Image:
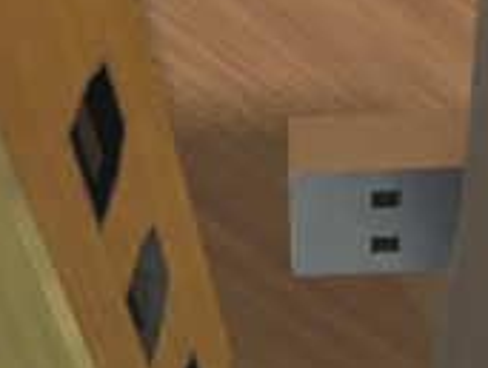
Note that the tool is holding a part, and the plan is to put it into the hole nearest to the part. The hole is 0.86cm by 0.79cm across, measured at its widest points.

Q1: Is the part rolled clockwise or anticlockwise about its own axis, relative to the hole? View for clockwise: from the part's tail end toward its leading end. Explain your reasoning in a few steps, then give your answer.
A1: Across its leading end, its midline runs from (287, 135) to (291, 237)
Matched to the hole, that would run from (287, 143) to (291, 229)
So it's rolled about 10° clockwise
So: clockwise

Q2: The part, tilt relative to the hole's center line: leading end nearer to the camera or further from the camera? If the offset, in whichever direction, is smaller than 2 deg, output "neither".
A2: nearer

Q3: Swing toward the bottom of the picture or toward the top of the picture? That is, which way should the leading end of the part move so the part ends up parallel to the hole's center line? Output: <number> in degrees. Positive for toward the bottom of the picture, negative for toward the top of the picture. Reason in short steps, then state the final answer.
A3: Leading end at (289, 187)
10 mm back along its center line: (450, 182)
If it were straight, that would be at (450, 192)
The difference has a component of 9.4 px toward the top of the picture
At about 16.2 px/mm, that's 9.4 / 16.2 = 0.6 mm
Its tail end leans asin(0.6 / 10) = 3° that way, so its leading end points toward the bottom of the picture
So: -3

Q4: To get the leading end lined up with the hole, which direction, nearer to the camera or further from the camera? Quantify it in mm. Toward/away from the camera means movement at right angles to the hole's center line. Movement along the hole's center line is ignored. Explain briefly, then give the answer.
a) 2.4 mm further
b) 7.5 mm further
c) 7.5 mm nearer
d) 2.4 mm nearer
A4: Leading end at (289, 187), hole at (100, 137)
Gap along the axis ≈ 13.1 mm
Pushed straight in, it lands at (86, 182)
Its miss has a component of 12.6 px nearer to the camera
Scale that way ≈ 5.25 px/mm
Offset = 12.6 / 5.25 = 2.4 mm
So: a
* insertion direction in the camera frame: [-0.99, -0.02, 0.12]
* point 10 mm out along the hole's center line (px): (250, 140)
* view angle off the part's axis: 90 deg
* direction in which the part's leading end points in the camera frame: [-1.00, 0.03, -0.07]
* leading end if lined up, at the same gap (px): (298, 141)
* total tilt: 11 deg
